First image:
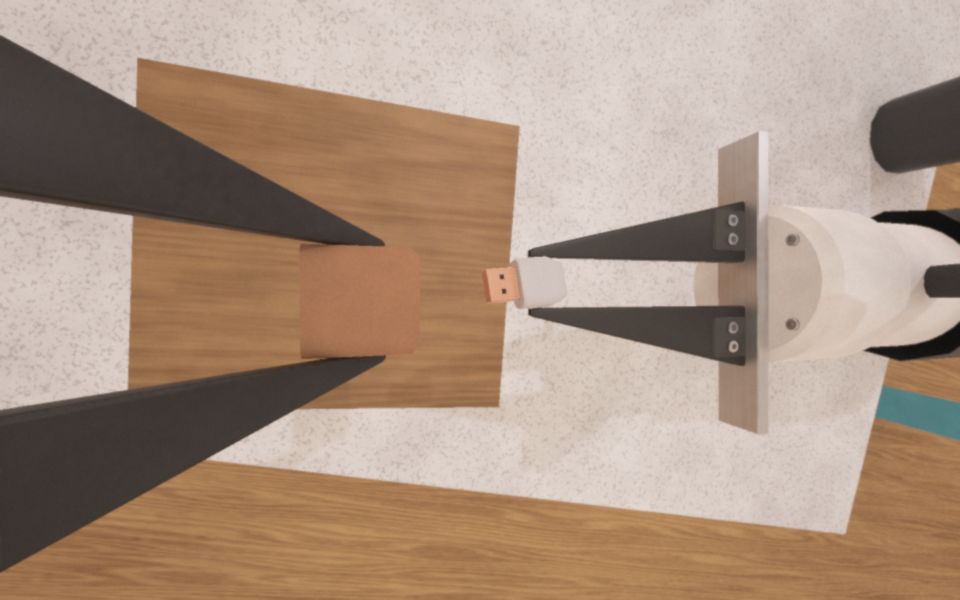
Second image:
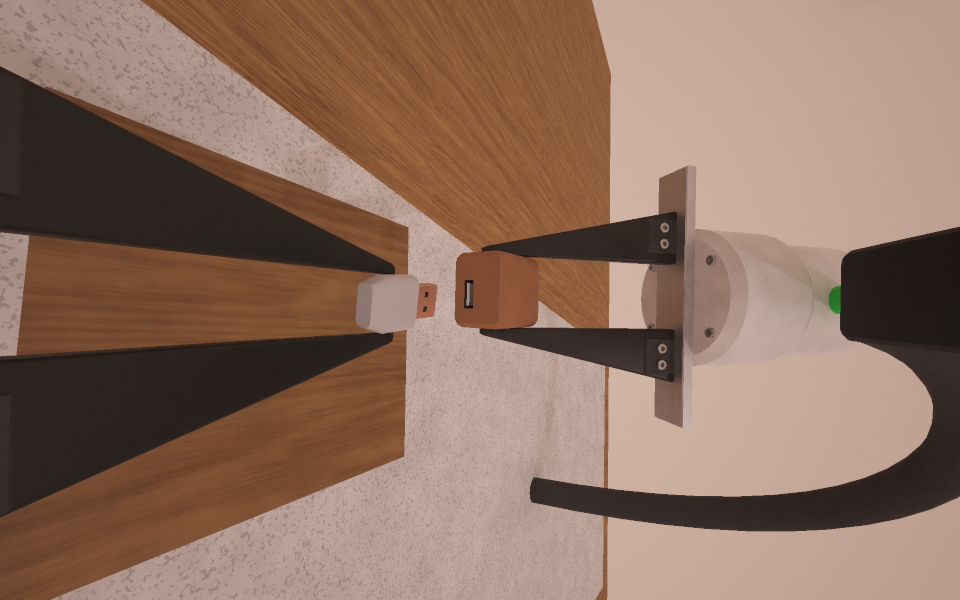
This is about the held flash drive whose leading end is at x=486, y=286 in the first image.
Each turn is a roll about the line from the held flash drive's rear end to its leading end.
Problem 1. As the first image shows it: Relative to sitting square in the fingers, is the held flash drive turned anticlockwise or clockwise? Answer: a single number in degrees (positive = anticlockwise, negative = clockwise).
+11
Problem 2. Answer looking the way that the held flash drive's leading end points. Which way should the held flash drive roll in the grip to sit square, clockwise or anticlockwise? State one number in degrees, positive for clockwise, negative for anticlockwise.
-11
